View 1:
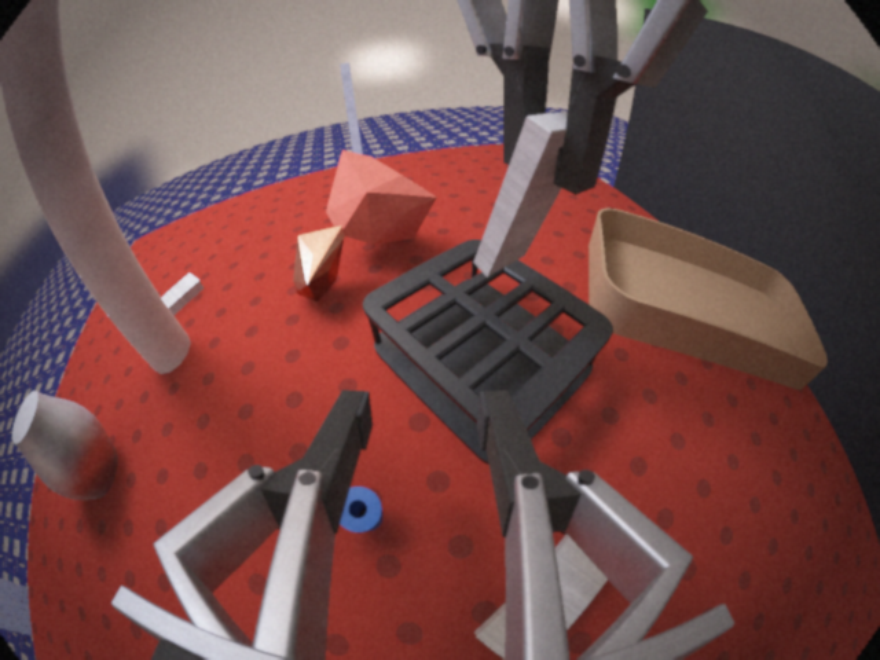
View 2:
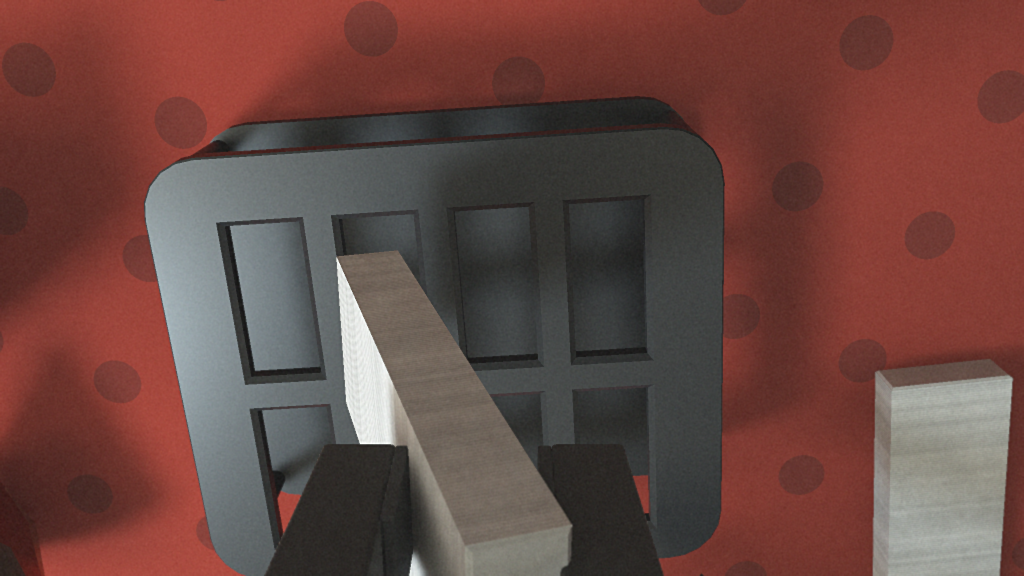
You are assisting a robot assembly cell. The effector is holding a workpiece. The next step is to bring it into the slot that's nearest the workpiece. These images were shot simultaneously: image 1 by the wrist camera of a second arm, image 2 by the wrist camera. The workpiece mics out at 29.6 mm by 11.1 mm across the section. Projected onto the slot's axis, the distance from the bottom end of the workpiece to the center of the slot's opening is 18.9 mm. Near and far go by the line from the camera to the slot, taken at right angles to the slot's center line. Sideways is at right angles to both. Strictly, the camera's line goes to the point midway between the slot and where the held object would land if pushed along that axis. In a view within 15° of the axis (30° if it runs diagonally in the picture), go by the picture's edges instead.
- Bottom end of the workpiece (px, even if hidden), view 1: (499, 259)
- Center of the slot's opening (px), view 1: (495, 286)
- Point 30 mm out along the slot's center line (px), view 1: (500, 243)
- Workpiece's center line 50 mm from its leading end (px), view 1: (531, 192)
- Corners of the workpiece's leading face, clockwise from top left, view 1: (475, 263), (511, 244), (523, 256), (486, 276)
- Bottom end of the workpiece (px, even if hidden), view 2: (370, 327)
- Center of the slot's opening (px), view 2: (384, 296)
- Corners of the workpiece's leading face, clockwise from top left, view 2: (339, 258), (393, 252), (400, 390), (348, 398)
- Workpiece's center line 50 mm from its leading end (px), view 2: (433, 465)
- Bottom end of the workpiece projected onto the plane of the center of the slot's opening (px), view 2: (384, 292)
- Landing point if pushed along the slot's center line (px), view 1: (496, 285)

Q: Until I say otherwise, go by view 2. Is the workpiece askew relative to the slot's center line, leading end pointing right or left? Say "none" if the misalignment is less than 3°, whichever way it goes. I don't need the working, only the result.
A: Left

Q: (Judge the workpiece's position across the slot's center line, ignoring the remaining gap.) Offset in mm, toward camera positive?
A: 0.9 mm

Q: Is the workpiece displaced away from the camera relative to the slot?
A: No

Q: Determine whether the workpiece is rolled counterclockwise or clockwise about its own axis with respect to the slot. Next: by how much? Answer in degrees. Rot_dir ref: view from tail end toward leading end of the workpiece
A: Clockwise, 3.8°
